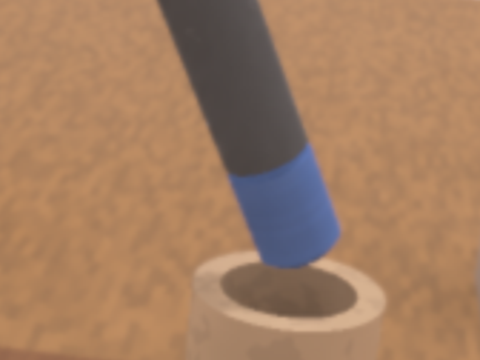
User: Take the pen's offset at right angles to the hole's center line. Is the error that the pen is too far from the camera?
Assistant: Yes
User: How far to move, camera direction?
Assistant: 1.5 mm toward the camera.
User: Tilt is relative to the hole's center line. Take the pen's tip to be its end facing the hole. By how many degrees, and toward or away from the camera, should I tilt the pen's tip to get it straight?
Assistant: 10 degrees, toward the camera.
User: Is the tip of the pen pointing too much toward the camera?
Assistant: No
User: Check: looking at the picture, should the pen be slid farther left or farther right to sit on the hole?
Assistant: Farther left
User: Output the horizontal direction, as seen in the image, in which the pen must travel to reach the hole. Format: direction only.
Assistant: left
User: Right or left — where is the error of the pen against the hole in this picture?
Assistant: Right
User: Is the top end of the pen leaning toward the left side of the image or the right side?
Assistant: Left side
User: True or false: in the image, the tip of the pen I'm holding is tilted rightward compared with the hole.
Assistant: True
